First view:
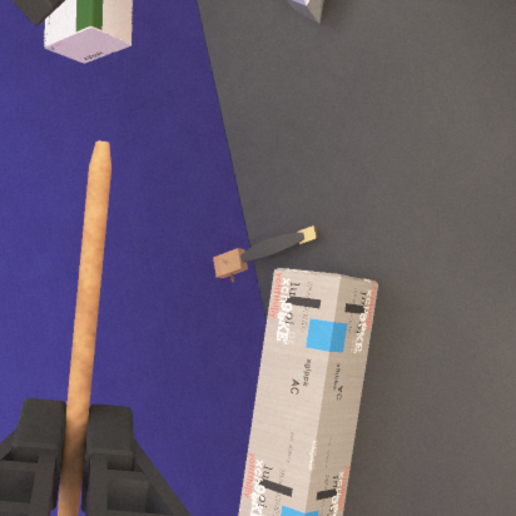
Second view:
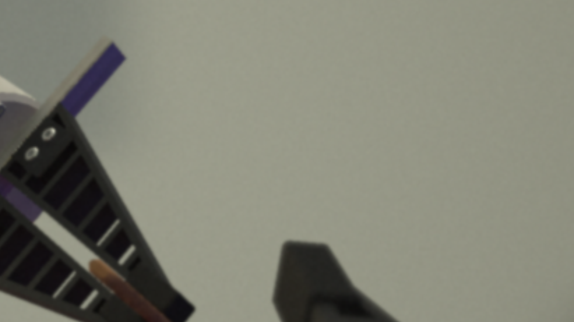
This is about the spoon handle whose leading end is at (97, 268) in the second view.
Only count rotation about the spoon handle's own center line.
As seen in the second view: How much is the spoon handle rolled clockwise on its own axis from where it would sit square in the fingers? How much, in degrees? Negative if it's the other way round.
0.0
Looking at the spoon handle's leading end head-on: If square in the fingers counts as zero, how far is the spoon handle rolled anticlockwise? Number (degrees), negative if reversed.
0.0
